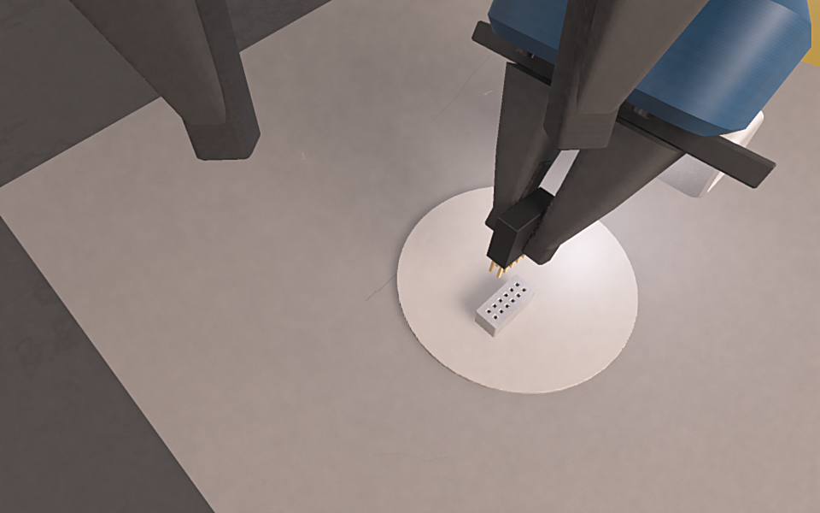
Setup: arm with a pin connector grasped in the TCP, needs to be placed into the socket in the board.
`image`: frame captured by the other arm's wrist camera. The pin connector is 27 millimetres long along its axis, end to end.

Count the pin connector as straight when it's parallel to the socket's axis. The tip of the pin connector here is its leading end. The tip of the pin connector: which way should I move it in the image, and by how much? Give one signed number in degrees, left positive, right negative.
-3°

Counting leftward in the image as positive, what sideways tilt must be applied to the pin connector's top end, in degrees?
3°

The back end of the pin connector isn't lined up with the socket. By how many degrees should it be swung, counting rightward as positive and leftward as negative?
-3°

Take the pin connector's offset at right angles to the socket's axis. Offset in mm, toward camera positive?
-2.3 mm

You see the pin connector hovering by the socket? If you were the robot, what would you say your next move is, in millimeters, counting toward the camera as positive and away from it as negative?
+2.3 mm

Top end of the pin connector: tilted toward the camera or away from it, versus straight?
Away

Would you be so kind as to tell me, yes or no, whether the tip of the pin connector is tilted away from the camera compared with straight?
No

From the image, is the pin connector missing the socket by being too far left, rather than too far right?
Yes

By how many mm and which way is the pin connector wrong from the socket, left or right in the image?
2.6 mm left

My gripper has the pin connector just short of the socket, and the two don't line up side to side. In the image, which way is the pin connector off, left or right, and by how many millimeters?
Left, 2.6 mm
